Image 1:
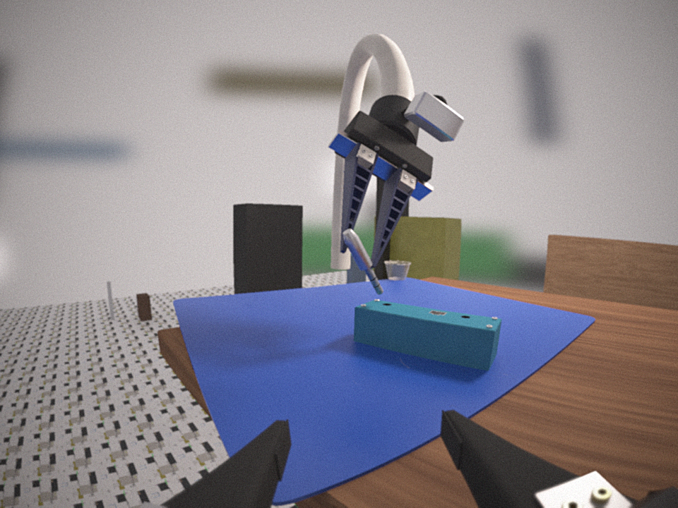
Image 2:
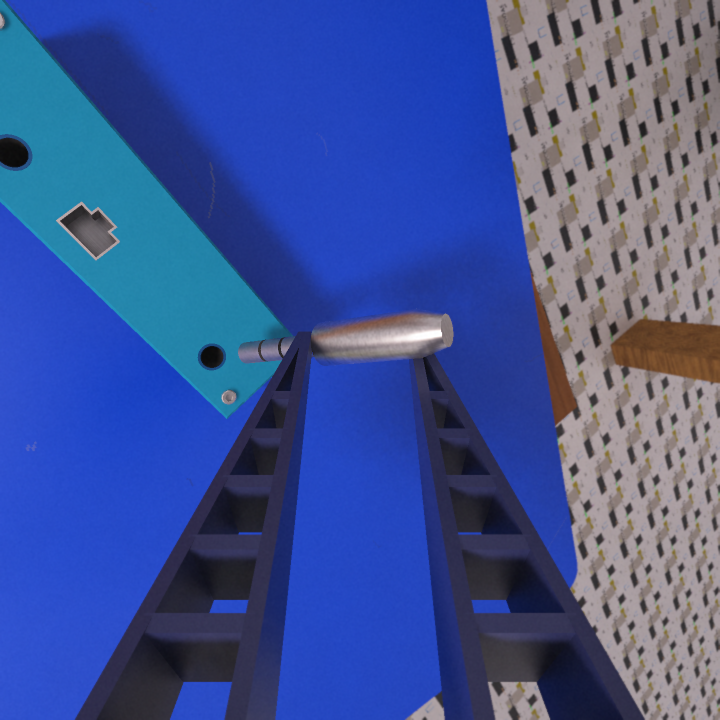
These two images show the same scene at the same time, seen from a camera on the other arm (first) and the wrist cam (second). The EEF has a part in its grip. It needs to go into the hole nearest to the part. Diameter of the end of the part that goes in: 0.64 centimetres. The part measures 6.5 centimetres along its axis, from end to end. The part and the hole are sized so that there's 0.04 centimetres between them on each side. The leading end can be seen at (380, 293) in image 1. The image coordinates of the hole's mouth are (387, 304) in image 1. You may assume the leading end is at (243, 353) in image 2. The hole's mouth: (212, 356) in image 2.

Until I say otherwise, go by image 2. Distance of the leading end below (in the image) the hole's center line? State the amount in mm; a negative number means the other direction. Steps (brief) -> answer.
Leading end at (243, 353), hole at (212, 356)
Gap along the axis ≈ 11.4 mm
Pushed straight in, it lands at (236, 348)
Its miss has a component of 7.3 px toward the top of the picture
Scale that way ≈ 3.09 px/mm
Offset = 7.3 / 3.09 = 2.4 mm
So: -2.4

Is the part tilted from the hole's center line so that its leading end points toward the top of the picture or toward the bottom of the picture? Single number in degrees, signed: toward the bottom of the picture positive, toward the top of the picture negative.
+10
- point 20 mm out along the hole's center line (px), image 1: (388, 282)
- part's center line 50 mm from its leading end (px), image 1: (355, 246)
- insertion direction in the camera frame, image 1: [-0.02, 0.99, 0.10]
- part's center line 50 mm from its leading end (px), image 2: (390, 336)
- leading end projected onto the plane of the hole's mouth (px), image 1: (380, 305)

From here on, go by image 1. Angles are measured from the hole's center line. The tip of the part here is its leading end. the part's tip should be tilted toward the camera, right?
yes

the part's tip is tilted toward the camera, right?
no
